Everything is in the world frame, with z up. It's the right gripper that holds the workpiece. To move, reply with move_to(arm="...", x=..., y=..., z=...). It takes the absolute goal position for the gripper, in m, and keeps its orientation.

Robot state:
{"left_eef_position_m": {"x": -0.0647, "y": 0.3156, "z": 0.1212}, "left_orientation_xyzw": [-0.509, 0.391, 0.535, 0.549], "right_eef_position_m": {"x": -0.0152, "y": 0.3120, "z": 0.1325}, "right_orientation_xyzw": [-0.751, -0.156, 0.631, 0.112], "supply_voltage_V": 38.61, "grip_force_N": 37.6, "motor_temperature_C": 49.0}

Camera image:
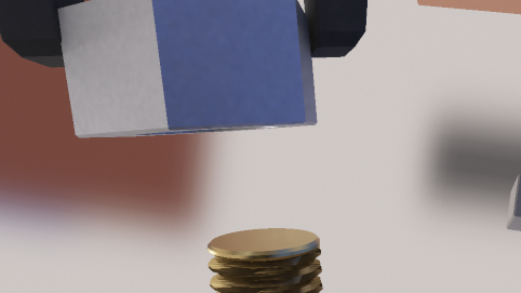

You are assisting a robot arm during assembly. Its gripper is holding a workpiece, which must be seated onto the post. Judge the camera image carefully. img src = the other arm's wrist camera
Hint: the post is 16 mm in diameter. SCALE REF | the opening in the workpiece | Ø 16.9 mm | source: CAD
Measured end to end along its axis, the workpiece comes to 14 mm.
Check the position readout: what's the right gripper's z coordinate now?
0.1325
